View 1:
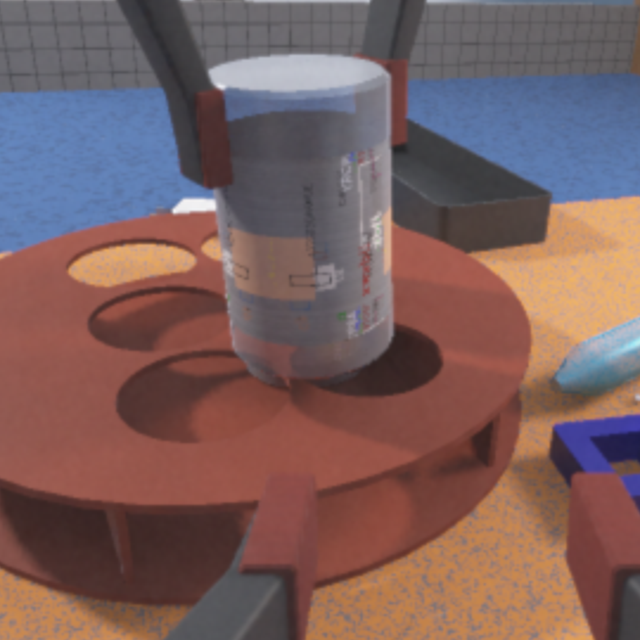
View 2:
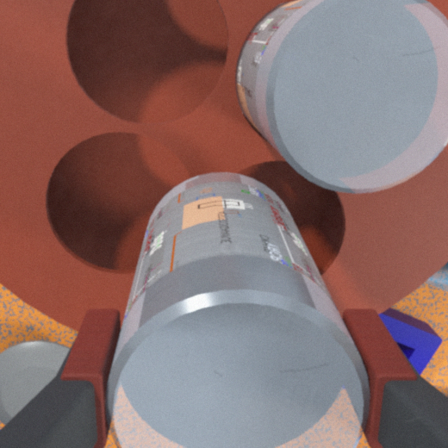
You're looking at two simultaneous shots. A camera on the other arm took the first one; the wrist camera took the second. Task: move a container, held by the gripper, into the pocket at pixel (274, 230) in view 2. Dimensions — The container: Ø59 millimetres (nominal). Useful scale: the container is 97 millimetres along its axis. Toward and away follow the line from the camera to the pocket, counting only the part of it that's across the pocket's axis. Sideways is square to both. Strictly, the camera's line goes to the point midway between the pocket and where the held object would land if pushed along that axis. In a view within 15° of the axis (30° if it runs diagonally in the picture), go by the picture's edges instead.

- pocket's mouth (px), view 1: (366, 354)
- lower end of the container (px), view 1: (313, 338)
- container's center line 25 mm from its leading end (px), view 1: (309, 278)
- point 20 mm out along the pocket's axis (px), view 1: (368, 310)
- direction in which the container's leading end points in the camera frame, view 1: [0.01, 0.88, 0.47]
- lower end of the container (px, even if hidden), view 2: (220, 243)
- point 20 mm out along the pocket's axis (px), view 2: (284, 249)
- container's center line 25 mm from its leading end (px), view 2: (223, 270)
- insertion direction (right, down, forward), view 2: [-0.06, -0.29, 0.95]
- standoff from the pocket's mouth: 15 mm
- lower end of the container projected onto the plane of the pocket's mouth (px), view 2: (216, 229)
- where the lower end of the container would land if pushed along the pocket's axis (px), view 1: (313, 372)
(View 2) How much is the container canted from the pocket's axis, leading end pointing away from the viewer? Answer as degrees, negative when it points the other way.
1
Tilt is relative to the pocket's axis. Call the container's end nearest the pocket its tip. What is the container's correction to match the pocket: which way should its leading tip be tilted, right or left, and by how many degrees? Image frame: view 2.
Left, 3 degrees
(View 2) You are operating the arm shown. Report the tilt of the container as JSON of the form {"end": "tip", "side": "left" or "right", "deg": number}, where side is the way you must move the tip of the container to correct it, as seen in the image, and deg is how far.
{"end": "tip", "side": "left", "deg": 3}
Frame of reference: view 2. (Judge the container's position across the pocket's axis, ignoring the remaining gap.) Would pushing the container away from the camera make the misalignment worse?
No
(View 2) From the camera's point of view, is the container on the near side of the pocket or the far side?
The near side.
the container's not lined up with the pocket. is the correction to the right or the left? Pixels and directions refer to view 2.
to the right
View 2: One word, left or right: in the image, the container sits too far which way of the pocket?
left
